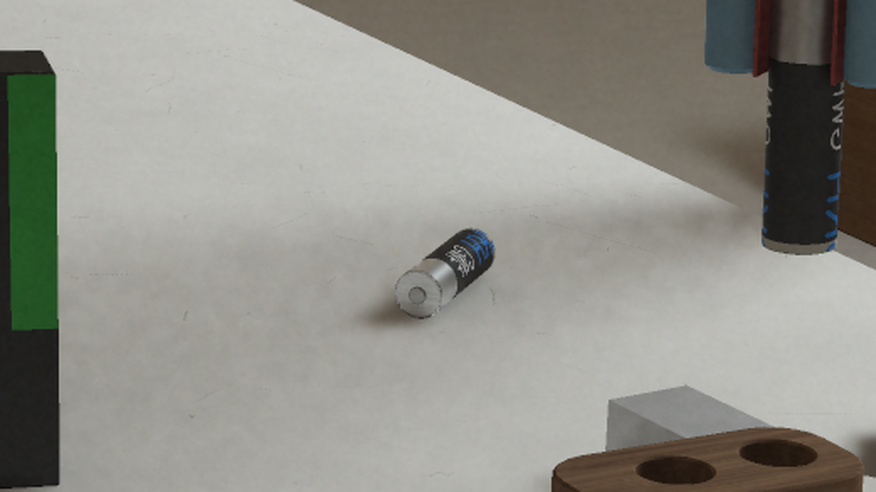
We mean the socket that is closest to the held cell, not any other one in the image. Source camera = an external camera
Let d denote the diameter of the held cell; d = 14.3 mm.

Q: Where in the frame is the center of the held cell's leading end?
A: [798, 246]

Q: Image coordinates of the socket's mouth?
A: [777, 452]

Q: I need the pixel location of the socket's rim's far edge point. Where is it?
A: [778, 440]

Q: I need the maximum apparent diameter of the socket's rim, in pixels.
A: 77

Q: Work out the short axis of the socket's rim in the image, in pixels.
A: 26

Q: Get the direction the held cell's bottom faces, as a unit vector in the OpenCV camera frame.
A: [-0.02, 0.94, 0.33]

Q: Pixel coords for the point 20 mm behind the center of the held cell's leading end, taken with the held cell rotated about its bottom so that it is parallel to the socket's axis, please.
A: [807, 143]

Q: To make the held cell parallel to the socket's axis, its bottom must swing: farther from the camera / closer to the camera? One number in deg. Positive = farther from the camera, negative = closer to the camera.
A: 1

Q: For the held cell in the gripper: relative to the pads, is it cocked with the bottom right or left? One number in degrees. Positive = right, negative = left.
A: 0

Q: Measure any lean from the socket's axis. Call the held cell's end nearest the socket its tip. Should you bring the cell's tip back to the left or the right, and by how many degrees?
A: The left, 2°
